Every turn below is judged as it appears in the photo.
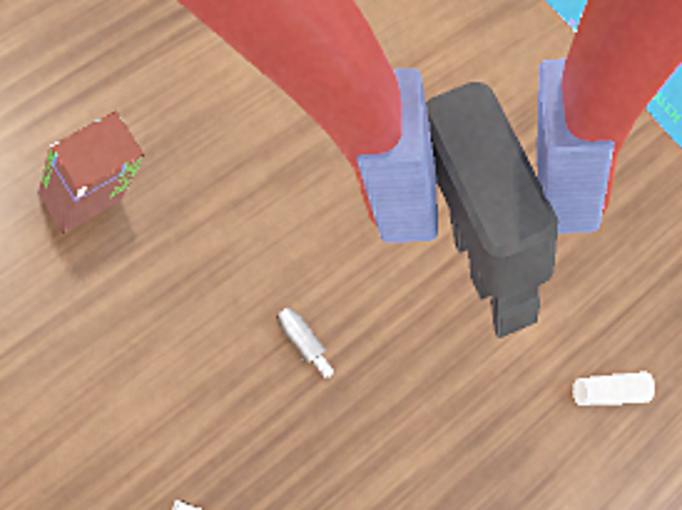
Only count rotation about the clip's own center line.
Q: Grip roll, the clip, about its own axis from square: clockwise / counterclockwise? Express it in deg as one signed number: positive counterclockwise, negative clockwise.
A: 21
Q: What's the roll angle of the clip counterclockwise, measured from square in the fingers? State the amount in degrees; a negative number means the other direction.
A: 21
